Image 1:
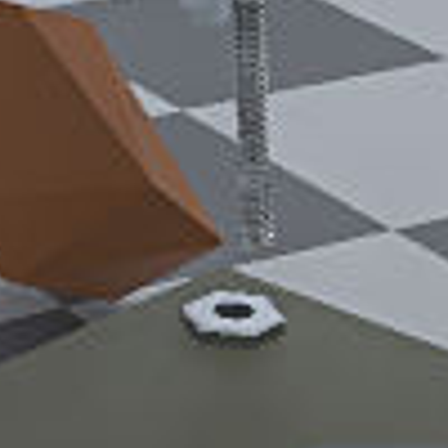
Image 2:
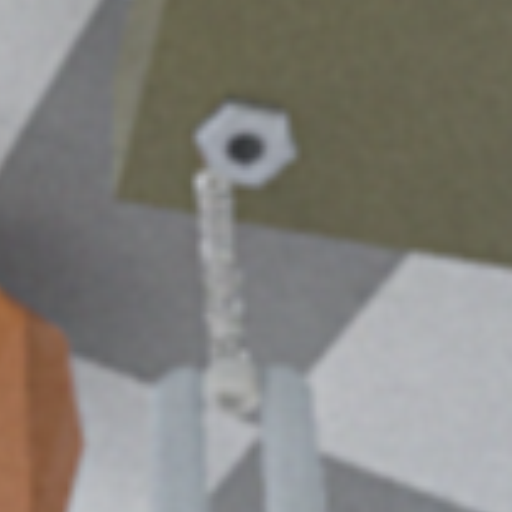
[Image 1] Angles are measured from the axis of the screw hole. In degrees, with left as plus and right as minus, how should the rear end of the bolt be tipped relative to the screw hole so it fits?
-5°
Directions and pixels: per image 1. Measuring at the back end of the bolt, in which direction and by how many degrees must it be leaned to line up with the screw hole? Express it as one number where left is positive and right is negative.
-5°
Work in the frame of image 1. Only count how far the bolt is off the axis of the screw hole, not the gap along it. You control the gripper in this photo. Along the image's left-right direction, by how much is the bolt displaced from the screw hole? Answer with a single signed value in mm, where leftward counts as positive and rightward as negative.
-1.8 mm
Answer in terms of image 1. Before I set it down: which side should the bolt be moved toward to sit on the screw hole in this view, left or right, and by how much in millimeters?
Left, 1.8 millimeters
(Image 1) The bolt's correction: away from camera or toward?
Toward the camera.
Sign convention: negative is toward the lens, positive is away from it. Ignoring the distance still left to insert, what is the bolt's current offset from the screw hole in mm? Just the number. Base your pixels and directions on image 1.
3.0
